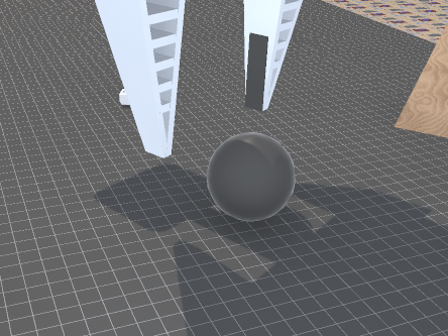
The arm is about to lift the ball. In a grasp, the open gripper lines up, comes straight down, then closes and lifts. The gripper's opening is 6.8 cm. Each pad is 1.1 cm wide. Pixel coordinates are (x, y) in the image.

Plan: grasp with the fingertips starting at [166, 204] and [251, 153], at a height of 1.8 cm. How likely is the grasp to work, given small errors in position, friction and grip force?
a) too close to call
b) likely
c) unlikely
a
